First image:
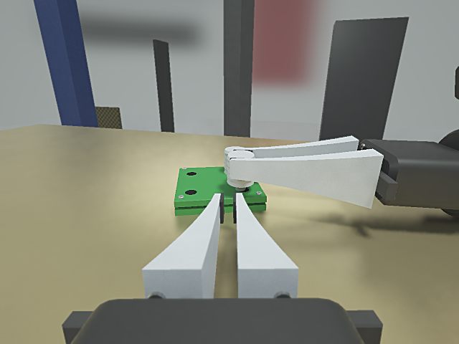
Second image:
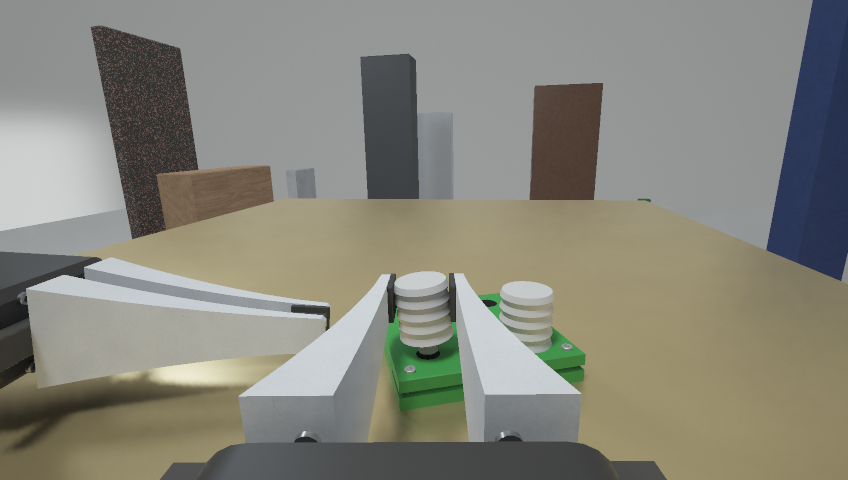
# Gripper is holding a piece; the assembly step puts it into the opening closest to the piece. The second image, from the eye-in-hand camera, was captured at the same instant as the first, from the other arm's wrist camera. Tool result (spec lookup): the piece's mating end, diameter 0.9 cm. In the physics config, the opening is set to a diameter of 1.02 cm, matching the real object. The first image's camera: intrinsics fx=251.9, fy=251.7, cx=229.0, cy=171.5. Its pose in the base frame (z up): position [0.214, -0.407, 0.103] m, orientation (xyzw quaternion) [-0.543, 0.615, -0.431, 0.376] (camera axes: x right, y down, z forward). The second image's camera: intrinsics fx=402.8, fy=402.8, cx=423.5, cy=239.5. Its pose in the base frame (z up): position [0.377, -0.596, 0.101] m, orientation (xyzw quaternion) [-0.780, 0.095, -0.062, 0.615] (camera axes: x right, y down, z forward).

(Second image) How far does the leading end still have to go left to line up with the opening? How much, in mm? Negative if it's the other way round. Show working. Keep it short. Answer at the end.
Leading end at (428, 349), opening at (428, 353)
Gap along the axis ≈ 0.6 mm
Pushed straight in, it lands at (428, 350)
Its miss has a component of 0.8 px right
Scale that way ≈ 2.33 px/mm
Offset = 0.8 / 2.33 = 0.3 mm
So: 0.3
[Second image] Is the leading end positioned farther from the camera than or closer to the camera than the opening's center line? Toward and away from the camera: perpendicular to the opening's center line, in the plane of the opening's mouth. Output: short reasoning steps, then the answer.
The second image: leading end at (428, 349), opening at (428, 353)
The first image: leading end at (240, 188), opening at (243, 189)
Let g be the gap along the axis, d the offset away from the second image's camera, and s the offset to the right in the second image
s ≈ 0.3 mm
In the second image it looks 1.6 mm out along the axis: 0.87 g + 0.49 d = 1.6
In the first image it looks -2.3 mm across the axis (right is positive): -1.0 d + 0.04 s = -2.3
Solving: g = 0.5 mm, d = 2.3 mm
So: Farther
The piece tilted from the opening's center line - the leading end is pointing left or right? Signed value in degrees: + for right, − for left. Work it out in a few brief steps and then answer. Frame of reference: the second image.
Leading end at (428, 349)
30 mm back along its center line: (420, 284)
If it were straight, that would be at (427, 283)
The difference has a component of 6.9 px left
At about 2.41 px/mm, that's 6.9 / 2.41 = 2.9 mm
Its back end leans asin(2.9 / 30) = 6° that way, so its leading end points right
So: 6
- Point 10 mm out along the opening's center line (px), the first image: (243, 179)
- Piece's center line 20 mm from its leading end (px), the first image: (240, 167)
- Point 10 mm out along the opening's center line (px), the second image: (427, 331)
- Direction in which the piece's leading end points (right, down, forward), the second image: [0.12, 0.96, 0.24]
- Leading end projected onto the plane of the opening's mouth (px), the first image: (240, 189)
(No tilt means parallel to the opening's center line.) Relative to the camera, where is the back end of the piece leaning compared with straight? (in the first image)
Toward the camera
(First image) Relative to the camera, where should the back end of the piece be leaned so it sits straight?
Away from the camera
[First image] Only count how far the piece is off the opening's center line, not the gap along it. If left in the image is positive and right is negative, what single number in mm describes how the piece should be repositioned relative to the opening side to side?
-2.3 mm
